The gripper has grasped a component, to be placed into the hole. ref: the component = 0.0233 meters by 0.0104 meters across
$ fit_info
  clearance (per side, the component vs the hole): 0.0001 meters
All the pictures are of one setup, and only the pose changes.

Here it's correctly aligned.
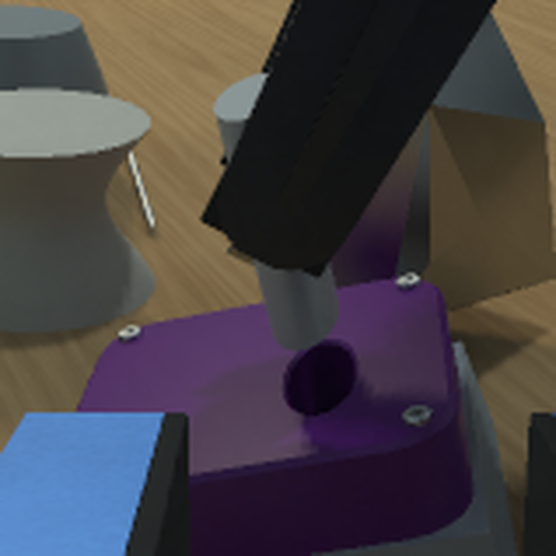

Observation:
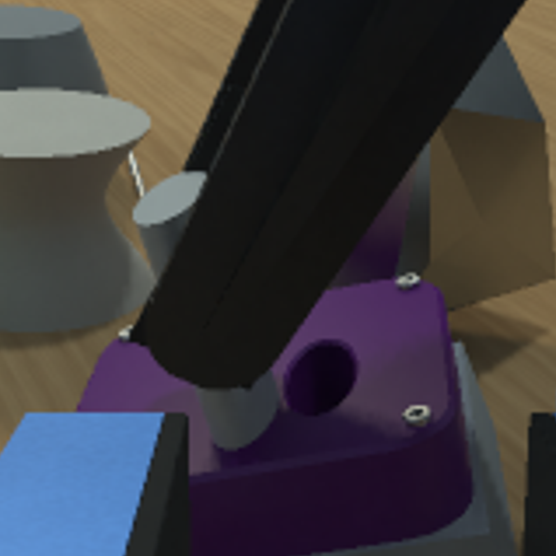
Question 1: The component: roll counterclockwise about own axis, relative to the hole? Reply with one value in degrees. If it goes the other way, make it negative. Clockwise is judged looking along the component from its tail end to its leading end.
0
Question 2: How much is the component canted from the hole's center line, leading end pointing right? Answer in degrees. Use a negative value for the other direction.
+3
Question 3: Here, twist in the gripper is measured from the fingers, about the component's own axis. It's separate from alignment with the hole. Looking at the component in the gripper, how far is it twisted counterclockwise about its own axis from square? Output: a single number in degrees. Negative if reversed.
+1
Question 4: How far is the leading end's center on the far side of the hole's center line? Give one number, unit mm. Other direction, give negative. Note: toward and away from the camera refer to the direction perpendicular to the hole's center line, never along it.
-6.5
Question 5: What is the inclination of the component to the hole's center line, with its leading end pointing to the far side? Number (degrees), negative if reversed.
-3
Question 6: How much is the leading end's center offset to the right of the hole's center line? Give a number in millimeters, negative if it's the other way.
-12.3

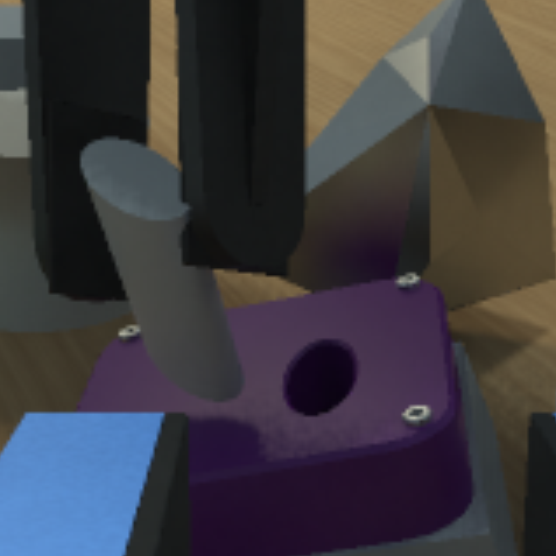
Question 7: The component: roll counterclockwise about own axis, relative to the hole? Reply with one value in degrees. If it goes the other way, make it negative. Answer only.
+36
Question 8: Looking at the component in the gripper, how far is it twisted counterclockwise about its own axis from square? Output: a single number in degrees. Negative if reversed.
-25
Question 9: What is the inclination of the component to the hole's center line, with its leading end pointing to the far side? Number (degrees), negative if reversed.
+19
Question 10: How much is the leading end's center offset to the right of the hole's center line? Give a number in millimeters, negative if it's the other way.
-18.0

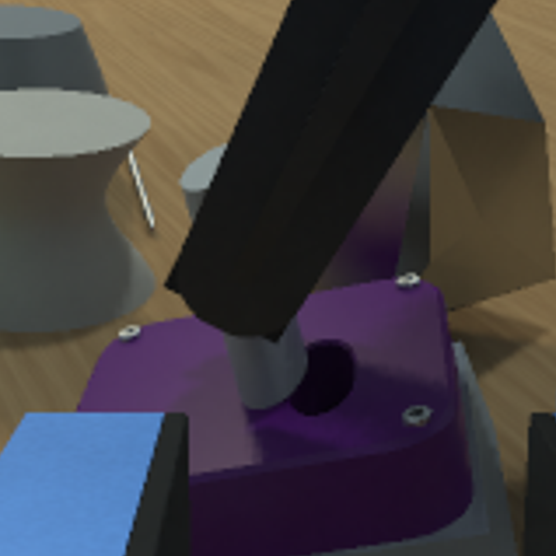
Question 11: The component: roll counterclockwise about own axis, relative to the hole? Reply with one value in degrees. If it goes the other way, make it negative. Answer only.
-4
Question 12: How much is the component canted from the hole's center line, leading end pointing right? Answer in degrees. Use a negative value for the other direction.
0
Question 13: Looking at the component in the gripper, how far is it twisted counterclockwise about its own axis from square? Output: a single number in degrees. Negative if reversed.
0
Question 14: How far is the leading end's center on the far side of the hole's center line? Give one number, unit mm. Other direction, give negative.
+3.0
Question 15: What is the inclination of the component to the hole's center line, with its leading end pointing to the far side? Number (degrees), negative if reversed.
-2
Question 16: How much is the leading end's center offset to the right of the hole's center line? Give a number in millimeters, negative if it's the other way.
-6.9

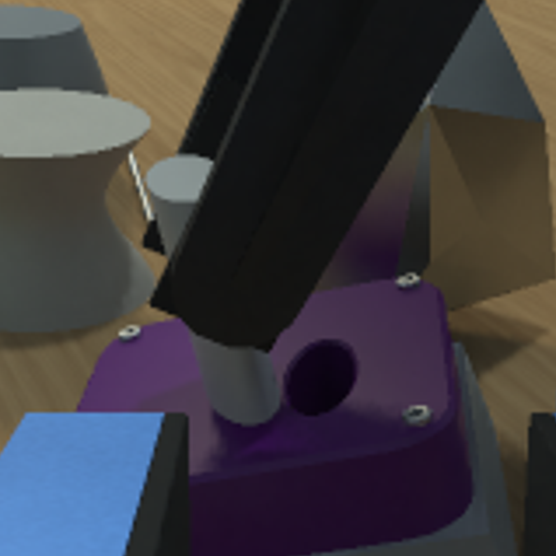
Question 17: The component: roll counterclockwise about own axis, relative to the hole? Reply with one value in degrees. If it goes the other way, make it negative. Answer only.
+20
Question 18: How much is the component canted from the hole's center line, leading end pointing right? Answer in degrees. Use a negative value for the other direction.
0
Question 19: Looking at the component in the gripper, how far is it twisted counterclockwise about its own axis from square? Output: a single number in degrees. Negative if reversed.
+8
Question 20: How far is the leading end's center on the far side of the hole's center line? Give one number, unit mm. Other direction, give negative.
-2.7
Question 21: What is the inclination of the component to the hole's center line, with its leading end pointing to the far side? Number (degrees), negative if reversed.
0
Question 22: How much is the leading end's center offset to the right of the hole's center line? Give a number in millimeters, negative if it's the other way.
-12.1

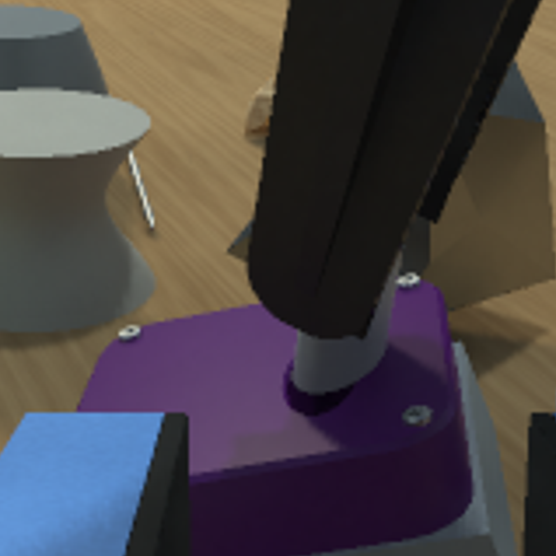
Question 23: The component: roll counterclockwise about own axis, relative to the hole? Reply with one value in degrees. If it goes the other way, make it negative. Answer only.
-27
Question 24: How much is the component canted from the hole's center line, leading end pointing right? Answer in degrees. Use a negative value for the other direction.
-19
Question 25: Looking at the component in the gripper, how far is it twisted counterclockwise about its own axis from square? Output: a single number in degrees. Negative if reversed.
-4
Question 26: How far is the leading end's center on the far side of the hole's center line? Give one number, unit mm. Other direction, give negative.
-0.8
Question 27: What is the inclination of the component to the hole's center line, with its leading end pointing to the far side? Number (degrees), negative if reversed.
+6
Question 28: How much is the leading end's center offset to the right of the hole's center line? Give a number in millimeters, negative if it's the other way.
+3.6
